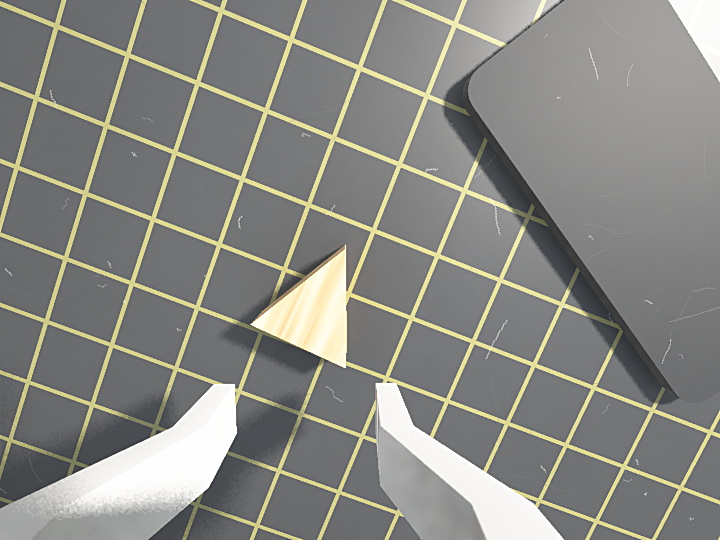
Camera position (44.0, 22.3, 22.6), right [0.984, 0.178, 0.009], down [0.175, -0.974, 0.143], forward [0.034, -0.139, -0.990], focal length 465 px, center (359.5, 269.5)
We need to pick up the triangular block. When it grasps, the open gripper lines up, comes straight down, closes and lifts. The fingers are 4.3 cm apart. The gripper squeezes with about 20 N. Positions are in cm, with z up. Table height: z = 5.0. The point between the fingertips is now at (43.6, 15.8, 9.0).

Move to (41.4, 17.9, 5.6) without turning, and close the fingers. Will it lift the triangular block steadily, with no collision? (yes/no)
no

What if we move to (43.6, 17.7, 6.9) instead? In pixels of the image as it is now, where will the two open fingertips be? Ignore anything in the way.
(258, 333) and (382, 332)

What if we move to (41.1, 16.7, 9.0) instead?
(157, 367) and (300, 366)
